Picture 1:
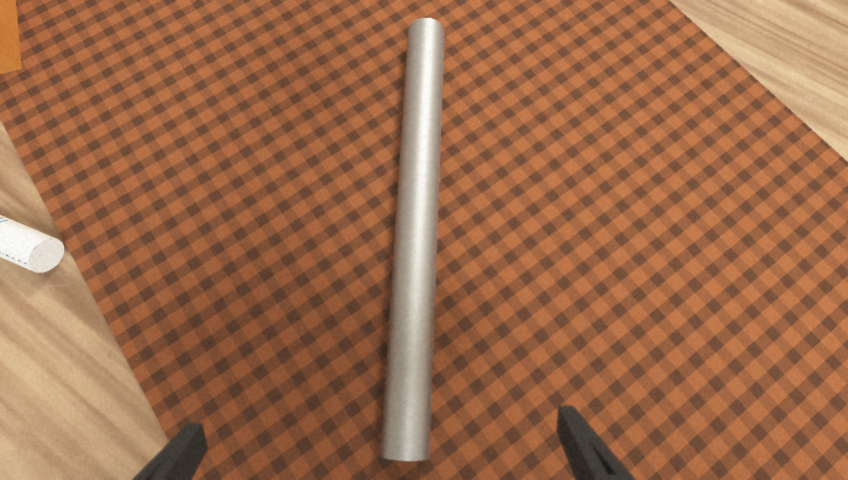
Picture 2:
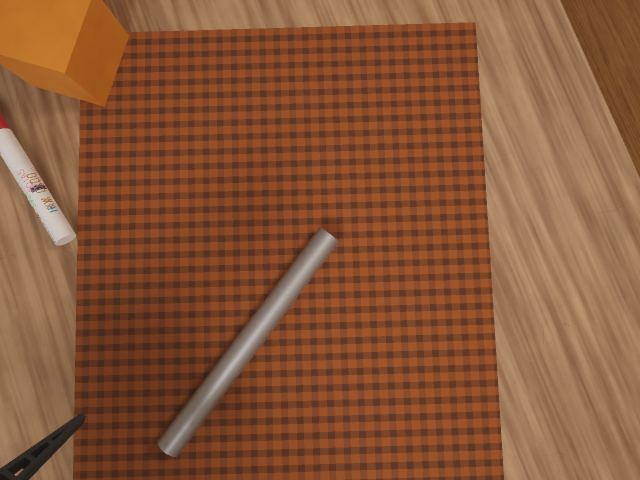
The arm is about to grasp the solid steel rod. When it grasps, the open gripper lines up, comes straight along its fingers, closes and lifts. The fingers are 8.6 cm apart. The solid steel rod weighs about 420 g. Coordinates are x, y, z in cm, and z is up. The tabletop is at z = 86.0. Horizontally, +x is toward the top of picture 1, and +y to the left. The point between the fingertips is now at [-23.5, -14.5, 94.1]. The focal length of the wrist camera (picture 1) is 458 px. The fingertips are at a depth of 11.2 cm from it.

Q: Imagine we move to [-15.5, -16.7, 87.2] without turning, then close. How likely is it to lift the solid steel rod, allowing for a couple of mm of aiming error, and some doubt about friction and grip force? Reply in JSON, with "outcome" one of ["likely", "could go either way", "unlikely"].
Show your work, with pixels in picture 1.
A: Open fingertips: [350, 218] and [545, 211]
Their height above the table: 1.2 cm
Way in: clear.
The fingers overlap it by 1.0 cm from their tips.
Width at the pads: 1.7 cm
Once gripped, the pads press on it about 5° from head-on.
Weight: about 420 g
Center of mass: [417, 213]
The pads can hold that.
Answer: {"outcome": "likely"}

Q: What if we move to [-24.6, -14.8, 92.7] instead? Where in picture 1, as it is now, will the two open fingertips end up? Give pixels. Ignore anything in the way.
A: [233, 472] and [556, 457]
